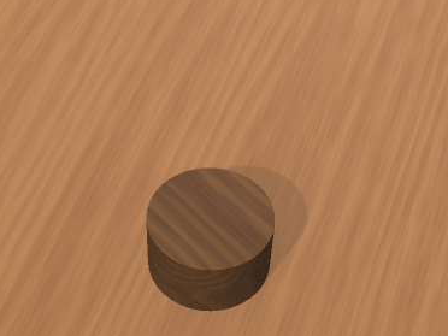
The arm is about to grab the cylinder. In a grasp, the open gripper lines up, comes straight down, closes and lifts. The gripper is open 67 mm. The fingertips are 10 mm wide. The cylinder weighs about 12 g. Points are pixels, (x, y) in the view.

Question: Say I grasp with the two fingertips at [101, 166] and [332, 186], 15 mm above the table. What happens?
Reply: It slips out as the fingers close.
